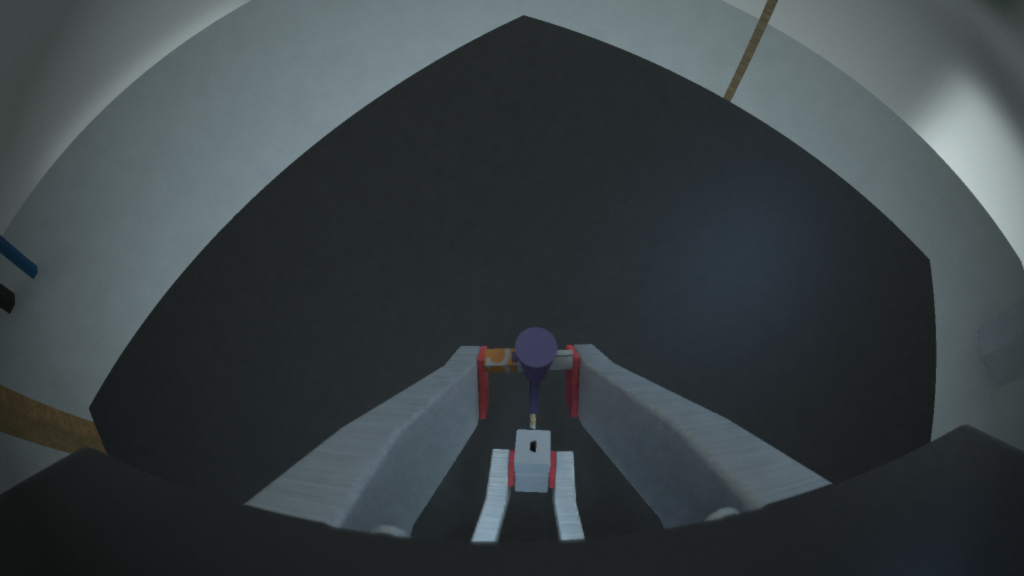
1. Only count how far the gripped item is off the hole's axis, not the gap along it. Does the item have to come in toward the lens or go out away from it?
in

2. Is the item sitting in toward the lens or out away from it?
out

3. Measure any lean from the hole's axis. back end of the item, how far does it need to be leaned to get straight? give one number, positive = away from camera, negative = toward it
+20°

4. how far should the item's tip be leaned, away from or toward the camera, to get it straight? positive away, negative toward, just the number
-20°
